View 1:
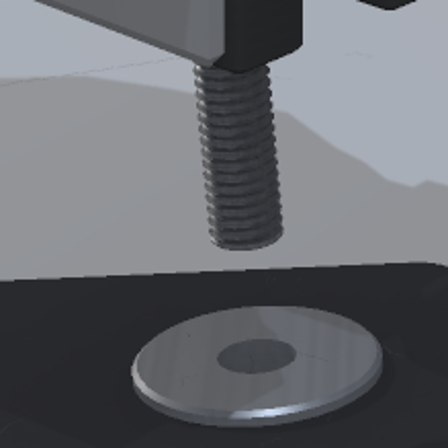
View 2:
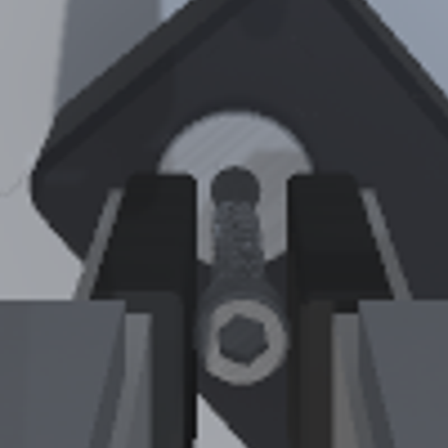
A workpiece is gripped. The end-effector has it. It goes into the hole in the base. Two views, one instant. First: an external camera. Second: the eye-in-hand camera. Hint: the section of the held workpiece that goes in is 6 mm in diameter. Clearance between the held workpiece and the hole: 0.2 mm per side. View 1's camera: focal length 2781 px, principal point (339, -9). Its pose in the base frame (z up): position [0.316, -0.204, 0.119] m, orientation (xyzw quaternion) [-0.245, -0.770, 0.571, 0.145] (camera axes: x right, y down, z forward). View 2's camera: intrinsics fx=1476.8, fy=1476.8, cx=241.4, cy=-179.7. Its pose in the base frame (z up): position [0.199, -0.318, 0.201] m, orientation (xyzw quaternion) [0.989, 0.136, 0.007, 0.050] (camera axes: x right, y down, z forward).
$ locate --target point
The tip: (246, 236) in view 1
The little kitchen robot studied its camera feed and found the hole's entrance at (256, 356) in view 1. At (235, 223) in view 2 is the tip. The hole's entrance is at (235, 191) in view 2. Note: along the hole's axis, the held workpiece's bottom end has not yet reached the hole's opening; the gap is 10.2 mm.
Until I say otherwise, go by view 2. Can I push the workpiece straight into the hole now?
Yes. It's lined up and straight, so guide it straight in.
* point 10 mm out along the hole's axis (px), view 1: (248, 239)
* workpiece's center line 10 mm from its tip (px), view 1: (235, 118)
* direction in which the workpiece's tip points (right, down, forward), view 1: [0.07, 0.94, 0.33]
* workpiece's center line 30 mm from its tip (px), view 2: (242, 338)
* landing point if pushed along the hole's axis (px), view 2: (235, 192)
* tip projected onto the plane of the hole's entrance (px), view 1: (255, 355)
